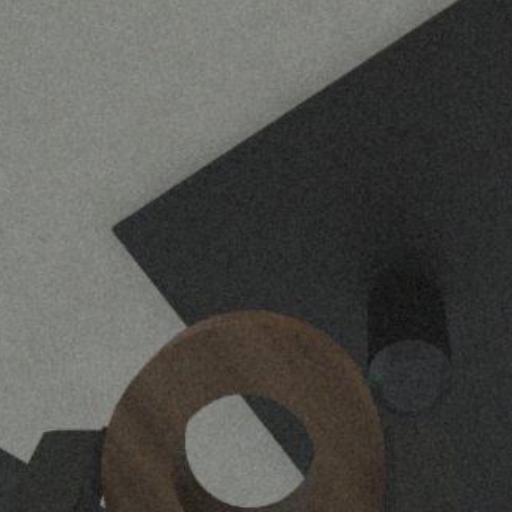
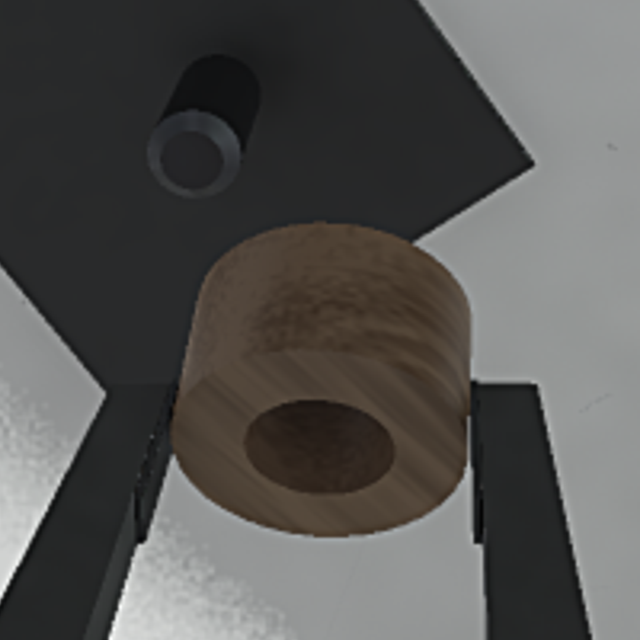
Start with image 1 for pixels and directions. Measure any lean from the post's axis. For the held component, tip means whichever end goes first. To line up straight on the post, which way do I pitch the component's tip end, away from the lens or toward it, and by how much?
Toward the lens, 21°
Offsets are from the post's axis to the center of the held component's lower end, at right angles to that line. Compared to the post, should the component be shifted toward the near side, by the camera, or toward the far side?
Toward the far side, 7.0 mm.
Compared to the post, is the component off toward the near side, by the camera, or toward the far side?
Toward the near side, 7.0 mm.
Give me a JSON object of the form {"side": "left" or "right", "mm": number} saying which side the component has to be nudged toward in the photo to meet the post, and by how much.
{"side": "right", "mm": 20.3}
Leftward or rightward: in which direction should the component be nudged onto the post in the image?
Rightward
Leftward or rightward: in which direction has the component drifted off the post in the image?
Leftward
